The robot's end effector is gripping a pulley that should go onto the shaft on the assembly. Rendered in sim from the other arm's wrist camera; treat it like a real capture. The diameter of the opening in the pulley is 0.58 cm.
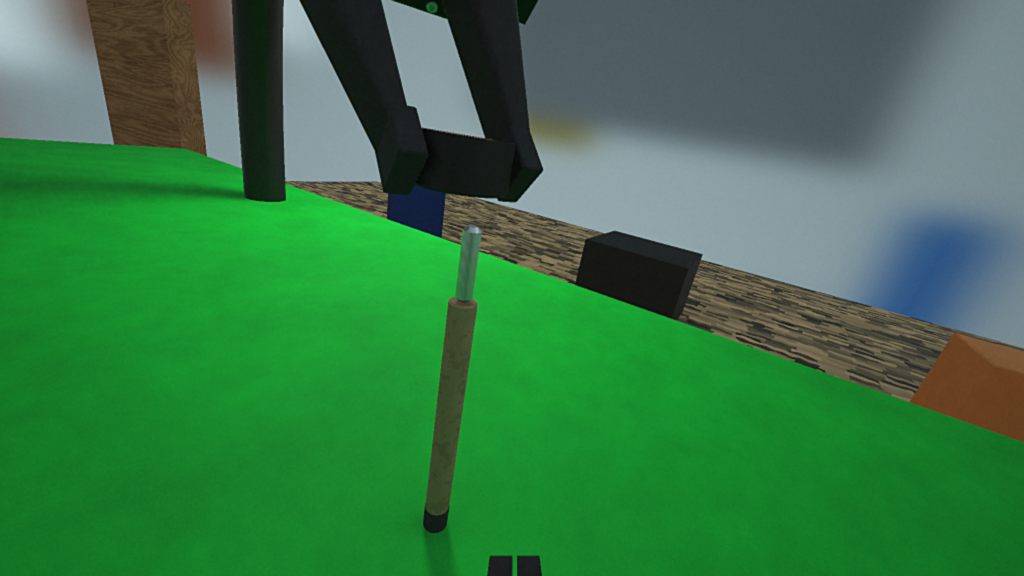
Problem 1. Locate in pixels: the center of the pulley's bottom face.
(459,188)
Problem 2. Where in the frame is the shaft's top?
(472,226)
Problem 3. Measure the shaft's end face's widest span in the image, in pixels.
10
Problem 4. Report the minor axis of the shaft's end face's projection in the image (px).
2
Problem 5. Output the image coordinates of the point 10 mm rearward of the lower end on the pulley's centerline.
(463,155)
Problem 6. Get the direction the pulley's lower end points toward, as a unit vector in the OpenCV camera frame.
[-0.16, 0.92, 0.36]
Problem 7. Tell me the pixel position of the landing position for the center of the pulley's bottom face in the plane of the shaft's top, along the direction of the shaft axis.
(457,212)
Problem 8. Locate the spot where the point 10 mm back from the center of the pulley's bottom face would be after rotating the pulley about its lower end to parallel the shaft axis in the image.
(463,155)
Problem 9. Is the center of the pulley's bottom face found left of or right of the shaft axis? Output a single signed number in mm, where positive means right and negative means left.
-5.2
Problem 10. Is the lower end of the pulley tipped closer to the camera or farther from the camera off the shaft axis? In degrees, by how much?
0 degrees
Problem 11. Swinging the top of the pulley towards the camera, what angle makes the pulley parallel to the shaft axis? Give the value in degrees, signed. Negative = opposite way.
0
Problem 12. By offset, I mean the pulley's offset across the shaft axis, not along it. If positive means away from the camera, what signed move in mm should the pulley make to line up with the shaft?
-16.4 mm
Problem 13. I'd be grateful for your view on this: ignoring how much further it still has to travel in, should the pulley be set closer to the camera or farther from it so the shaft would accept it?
closer
